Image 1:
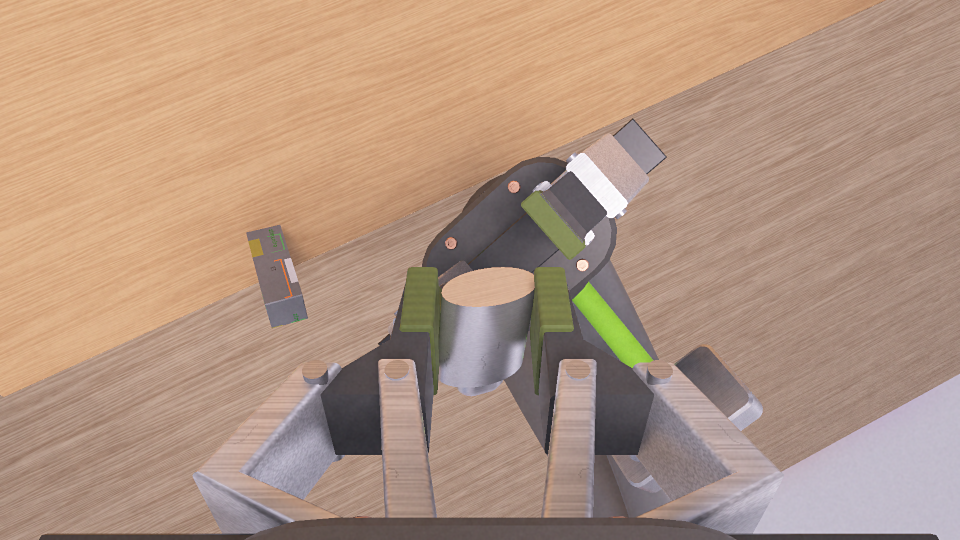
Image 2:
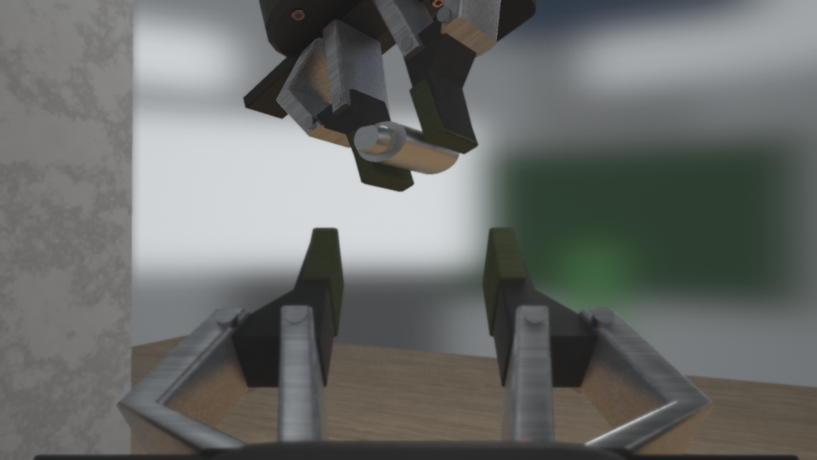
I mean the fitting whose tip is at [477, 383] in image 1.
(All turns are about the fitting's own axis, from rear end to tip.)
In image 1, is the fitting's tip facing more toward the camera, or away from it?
Away
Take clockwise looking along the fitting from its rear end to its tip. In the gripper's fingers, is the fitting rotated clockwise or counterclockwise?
Counterclockwise
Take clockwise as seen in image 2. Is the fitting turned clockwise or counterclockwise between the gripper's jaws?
Clockwise
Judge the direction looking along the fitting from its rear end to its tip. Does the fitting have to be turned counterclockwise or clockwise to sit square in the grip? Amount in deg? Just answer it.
Clockwise, 24°
